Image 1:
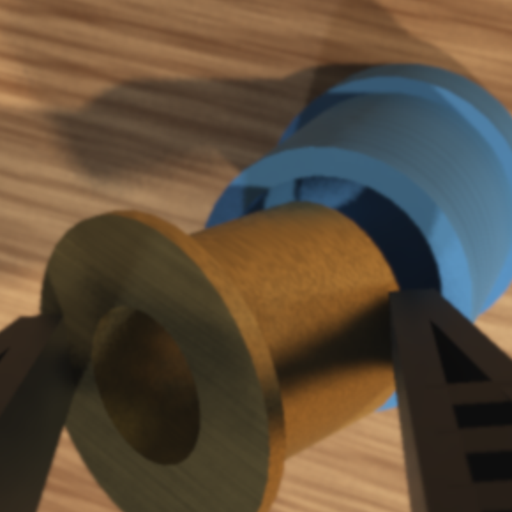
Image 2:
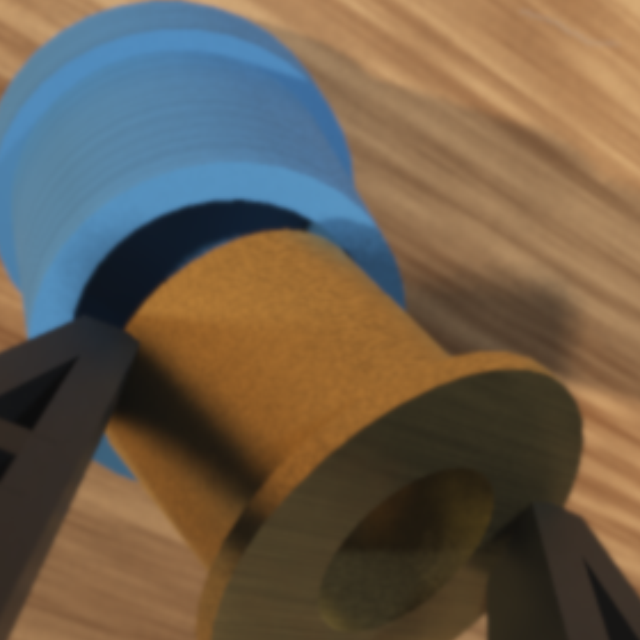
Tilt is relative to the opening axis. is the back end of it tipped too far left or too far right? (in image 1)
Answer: left

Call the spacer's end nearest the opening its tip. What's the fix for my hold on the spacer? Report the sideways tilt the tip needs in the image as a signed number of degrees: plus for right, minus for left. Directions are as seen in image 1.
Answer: -23.7°

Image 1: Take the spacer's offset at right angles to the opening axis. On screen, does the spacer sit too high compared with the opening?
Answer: No

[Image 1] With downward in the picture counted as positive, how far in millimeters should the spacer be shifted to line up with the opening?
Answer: -1.0 mm

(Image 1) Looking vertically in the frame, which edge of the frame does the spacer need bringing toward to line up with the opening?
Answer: The top edge
